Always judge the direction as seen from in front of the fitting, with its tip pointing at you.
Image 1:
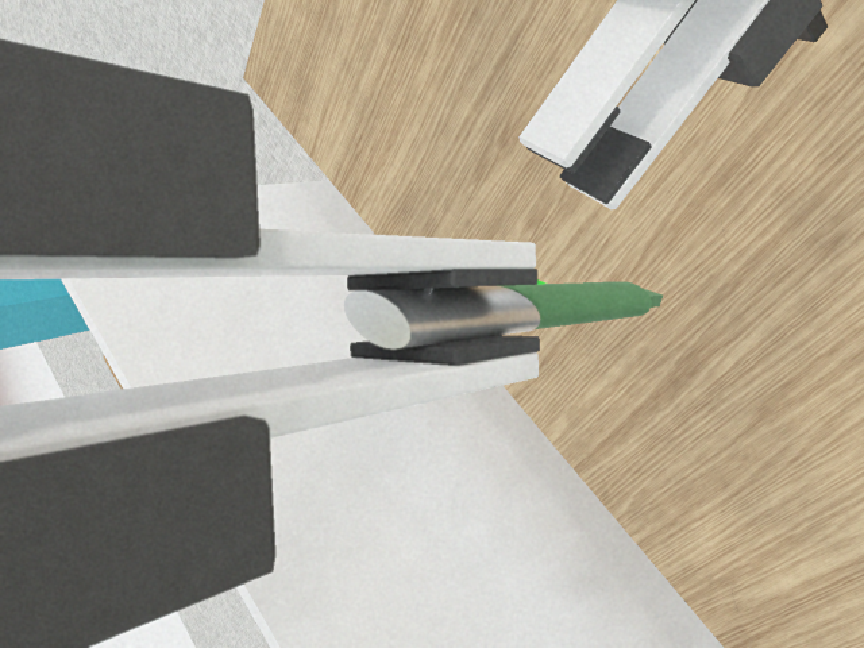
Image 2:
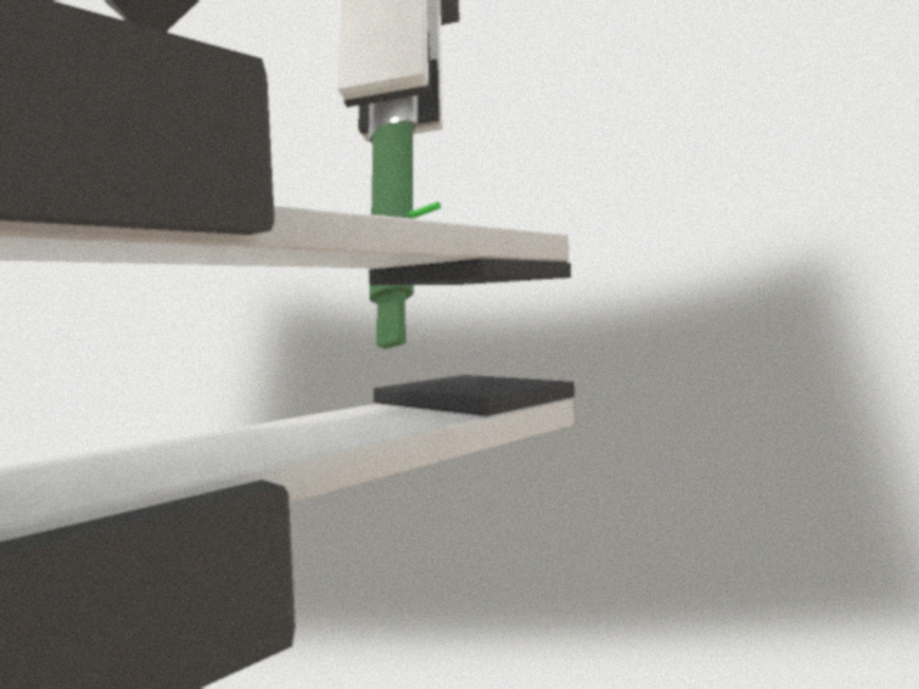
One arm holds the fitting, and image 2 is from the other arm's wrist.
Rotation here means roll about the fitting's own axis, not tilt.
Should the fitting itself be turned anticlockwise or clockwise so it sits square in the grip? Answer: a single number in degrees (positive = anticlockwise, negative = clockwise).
-20
